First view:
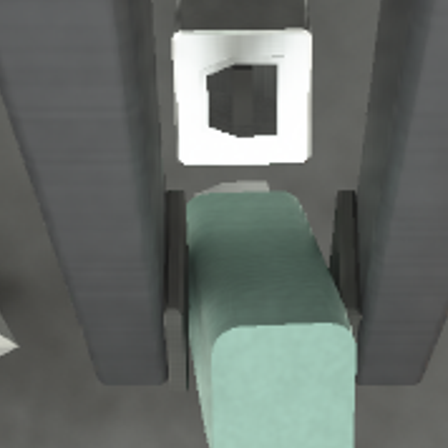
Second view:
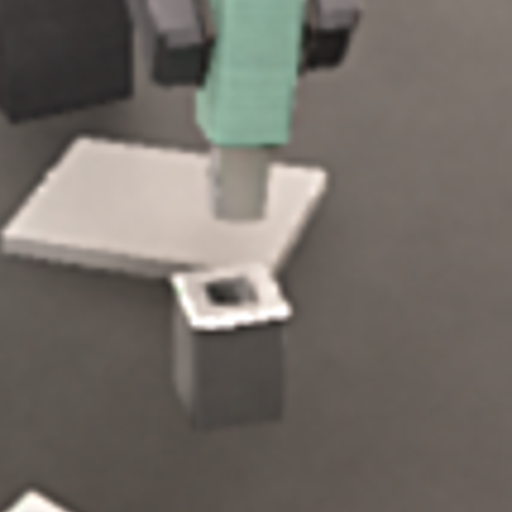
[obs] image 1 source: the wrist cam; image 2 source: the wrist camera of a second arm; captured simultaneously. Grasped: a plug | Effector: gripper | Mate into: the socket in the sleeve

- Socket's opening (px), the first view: (242, 100)
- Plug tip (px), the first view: (230, 218)
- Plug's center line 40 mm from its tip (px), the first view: (277, 383)
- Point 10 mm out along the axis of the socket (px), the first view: (243, 135)
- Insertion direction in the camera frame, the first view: [0.00, -0.55, 0.84]
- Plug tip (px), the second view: (233, 212)
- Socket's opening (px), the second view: (230, 292)
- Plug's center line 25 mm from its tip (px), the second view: (249, 40)
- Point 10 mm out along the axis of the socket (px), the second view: (231, 235)
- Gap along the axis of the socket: 17 mm
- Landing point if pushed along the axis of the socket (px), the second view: (231, 313)
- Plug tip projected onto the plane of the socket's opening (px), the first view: (231, 152)

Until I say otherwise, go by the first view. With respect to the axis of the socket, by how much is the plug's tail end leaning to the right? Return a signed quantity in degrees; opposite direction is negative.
6

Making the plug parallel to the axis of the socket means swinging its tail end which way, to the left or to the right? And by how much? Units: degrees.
Left, 6 deg

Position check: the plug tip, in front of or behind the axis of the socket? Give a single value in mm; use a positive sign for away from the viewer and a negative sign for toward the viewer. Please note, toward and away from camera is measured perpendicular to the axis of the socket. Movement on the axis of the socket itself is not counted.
6

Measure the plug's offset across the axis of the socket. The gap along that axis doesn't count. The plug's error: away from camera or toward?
Away from the camera.

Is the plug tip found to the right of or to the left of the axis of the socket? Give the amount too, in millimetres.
Left, 1 mm

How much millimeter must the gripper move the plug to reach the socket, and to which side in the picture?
1 mm to the right

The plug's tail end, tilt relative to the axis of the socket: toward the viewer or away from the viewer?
Toward

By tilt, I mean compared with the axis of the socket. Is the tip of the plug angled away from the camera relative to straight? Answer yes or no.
yes
